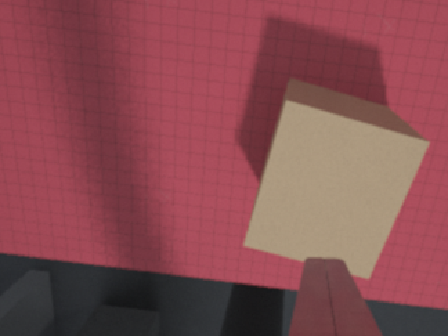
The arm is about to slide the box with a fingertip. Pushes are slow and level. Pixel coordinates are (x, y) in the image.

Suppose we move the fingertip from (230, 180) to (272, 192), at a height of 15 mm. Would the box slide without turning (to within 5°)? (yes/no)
no
